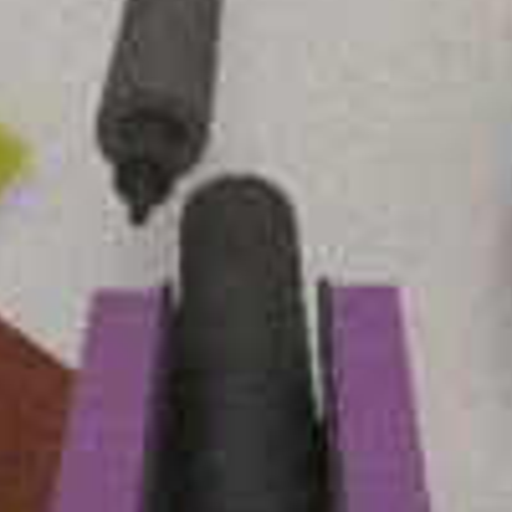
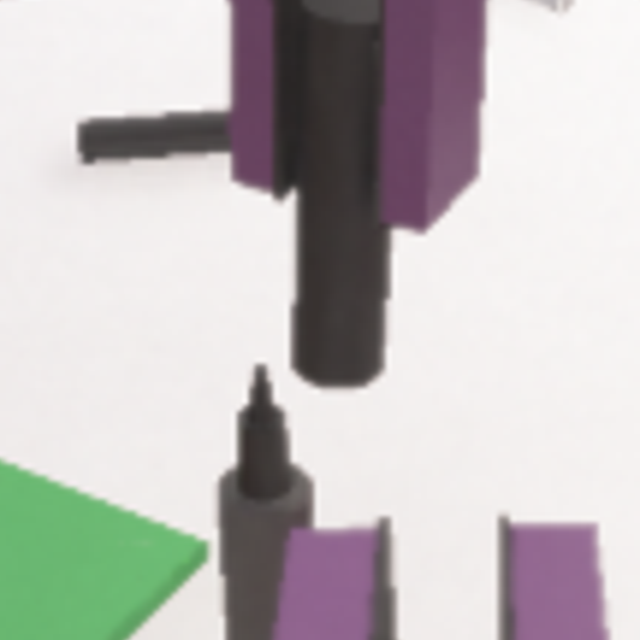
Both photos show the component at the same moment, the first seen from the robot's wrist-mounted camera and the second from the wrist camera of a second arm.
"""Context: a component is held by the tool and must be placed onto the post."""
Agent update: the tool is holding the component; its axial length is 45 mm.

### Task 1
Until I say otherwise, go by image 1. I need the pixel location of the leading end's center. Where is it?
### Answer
[238, 223]
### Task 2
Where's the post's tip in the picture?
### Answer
[137, 217]
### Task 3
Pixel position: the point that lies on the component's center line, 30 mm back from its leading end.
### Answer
[246, 429]
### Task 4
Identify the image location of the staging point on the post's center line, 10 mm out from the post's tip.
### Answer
[128, 274]
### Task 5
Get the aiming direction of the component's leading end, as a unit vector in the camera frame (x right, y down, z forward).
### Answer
[-0.06, -0.49, 0.87]
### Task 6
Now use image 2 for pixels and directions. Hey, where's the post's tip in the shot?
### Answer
[260, 368]
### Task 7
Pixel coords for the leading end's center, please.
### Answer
[337, 365]
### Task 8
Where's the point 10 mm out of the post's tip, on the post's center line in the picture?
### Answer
[258, 295]
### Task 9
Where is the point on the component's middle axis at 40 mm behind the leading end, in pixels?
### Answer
[353, 44]
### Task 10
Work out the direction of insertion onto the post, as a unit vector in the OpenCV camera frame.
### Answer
[-0.05, 0.80, 0.59]
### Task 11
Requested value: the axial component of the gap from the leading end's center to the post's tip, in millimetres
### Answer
3 mm
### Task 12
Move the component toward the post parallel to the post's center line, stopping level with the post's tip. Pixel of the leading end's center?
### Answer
[337, 386]
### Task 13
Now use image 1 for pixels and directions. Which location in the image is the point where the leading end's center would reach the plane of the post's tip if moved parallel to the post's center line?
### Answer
[239, 207]
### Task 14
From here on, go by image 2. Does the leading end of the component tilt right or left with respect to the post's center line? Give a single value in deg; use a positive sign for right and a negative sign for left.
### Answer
-2
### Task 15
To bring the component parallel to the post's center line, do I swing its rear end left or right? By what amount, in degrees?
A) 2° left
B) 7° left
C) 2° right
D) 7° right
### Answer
A
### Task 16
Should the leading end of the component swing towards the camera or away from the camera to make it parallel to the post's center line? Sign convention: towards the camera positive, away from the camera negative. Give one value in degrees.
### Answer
1
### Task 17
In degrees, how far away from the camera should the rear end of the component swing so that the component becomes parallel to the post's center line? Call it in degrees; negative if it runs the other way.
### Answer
1
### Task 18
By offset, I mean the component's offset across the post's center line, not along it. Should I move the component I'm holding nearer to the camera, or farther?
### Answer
I should move it farther.
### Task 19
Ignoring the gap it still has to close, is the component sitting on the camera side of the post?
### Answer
Yes
